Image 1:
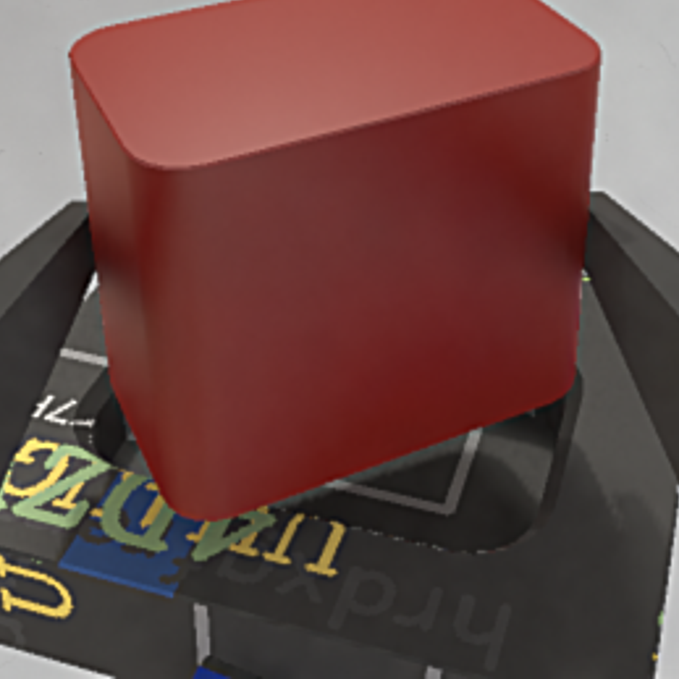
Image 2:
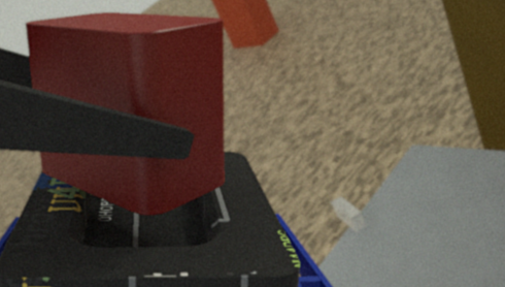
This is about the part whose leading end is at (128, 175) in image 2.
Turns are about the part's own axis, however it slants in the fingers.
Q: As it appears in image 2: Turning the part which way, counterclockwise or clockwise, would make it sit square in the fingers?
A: clockwise

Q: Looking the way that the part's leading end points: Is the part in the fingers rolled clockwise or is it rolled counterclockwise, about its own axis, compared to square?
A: counterclockwise

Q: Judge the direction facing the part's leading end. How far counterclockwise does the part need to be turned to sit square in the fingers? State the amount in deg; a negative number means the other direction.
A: 24.3

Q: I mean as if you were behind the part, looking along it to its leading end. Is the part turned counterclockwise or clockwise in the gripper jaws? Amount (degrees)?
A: counterclockwise, 24.3°
